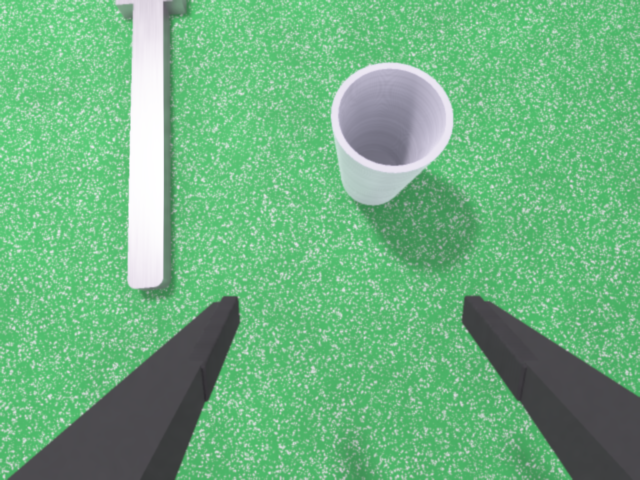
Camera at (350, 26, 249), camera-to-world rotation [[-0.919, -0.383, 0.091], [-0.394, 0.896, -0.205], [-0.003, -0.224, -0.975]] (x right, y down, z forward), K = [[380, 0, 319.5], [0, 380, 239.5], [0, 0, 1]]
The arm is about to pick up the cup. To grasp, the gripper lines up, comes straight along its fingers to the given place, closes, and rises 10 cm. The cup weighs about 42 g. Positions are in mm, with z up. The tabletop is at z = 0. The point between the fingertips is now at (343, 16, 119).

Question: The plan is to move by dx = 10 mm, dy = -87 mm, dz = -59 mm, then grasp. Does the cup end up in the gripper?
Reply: Yes.

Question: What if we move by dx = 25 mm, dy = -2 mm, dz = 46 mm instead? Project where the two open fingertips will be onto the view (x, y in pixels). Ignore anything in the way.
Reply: (99, 245) and (432, 244)

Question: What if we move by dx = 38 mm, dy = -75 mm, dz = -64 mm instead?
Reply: (261, 160) and (397, 159)
